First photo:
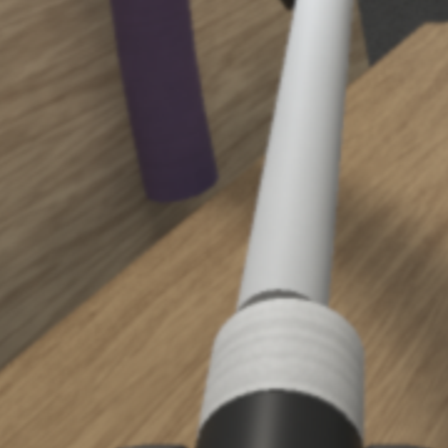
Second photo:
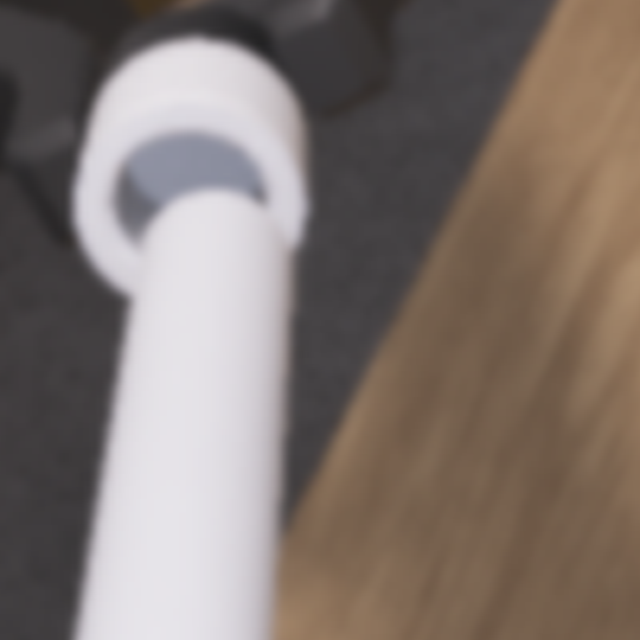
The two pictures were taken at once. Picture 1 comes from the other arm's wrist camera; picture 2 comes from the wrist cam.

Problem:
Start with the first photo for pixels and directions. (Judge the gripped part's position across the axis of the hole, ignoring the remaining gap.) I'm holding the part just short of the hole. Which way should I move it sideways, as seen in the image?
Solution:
Right.

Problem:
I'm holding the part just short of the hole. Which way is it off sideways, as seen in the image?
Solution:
Left.

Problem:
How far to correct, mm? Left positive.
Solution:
-1.5 mm

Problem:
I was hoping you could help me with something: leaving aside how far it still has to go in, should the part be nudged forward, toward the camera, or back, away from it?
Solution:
forward

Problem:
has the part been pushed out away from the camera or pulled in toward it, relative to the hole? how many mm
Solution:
pushed out away from the camera, 2.3 mm
